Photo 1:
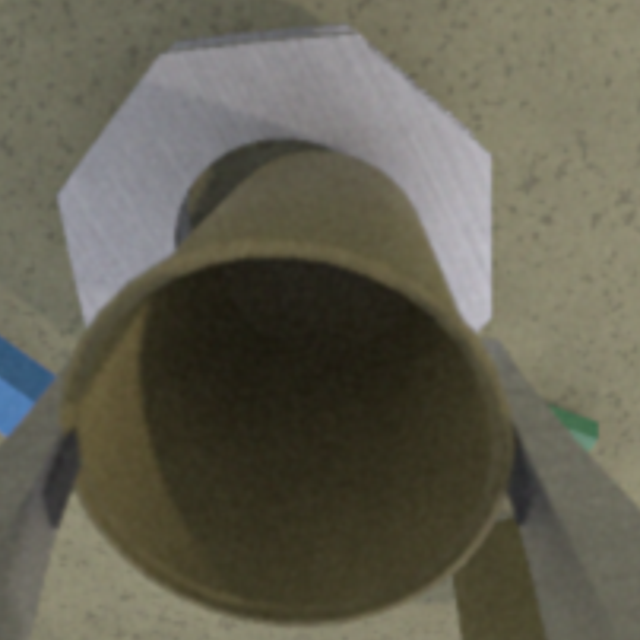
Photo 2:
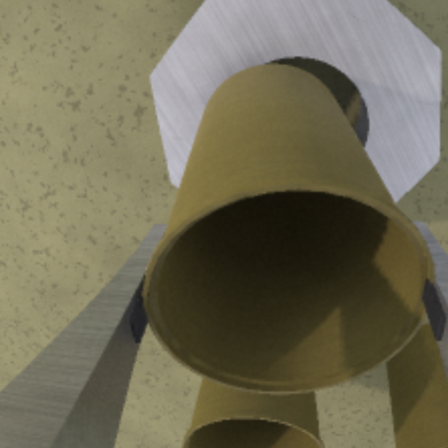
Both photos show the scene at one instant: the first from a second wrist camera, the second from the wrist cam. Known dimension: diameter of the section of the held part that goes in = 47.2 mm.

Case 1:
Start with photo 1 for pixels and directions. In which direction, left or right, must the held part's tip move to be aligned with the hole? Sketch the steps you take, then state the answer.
Tip at [320, 256], hole at [283, 244]
Gap along the axis ≈ 5.1 mm
Pushed straight in, it lands at [319, 247]
Its miss has a component of 36.5 px right
Scale that way ≈ 4.41 px/mm
Offset = 36.5 / 4.41 = 8.3 mm
=> left
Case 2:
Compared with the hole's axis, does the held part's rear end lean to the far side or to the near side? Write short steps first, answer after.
If it were straight, the held part would be seen about 23° from end-on
It's seen about 19° from end-on
Its rear end leans 23 - 19 = 4° to the near side, so its tip points to the far side
=> near side
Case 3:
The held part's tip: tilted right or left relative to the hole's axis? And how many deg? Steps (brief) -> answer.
Tip at [320, 256]
50 mm back along its center line: [300, 355]
If it were straight, that would be at [327, 376]
The difference has a component of 26.6 px left
At about 6.18 px/mm, that's 26.6 / 6.18 = 4.3 mm
Its rear end leans asin(4.3 / 50) = 5° that way, so its tip points right
=> right, 5°
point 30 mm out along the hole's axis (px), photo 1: [279, 304]
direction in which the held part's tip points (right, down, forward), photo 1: [0.07, -0.31, 0.95]
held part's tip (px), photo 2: [272, 131]
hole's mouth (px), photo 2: [296, 127]
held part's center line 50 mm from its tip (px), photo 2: [281, 219]
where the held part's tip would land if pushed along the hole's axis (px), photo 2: [272, 126]
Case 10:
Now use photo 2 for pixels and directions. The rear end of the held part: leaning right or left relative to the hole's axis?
right
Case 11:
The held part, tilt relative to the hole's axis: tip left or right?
left
